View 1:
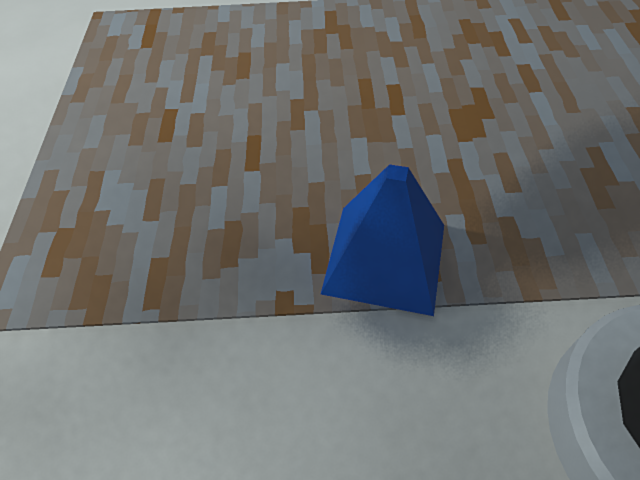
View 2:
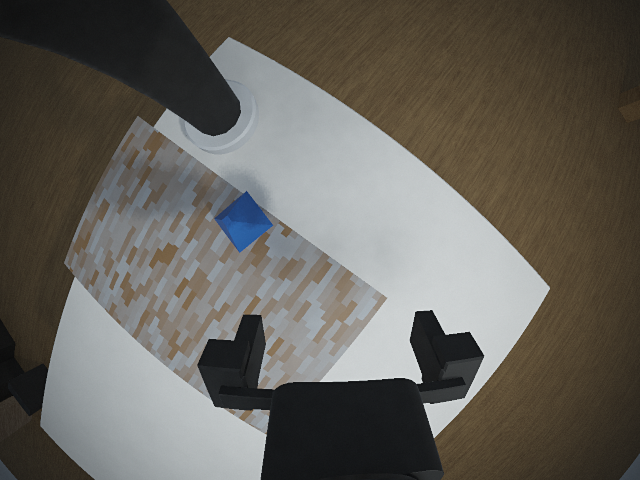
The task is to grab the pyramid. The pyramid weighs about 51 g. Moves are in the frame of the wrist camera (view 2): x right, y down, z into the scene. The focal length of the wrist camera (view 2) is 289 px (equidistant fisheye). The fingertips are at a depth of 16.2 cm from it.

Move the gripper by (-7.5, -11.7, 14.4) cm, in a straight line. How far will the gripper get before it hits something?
About 13.0 cm

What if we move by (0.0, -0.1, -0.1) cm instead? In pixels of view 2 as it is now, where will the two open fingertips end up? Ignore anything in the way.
(263, 327) and (412, 323)

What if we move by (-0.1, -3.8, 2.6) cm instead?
(268, 261) and (400, 259)

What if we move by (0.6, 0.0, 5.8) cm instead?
(286, 306) and (397, 303)

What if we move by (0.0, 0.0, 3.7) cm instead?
(273, 313) and (396, 310)

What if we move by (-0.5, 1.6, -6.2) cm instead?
(227, 405) and (440, 400)

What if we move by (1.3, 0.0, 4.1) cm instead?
(292, 312) and (411, 308)

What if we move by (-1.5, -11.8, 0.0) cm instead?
(241, 131) and (386, 128)

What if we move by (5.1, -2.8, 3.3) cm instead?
(346, 275) and (463, 270)
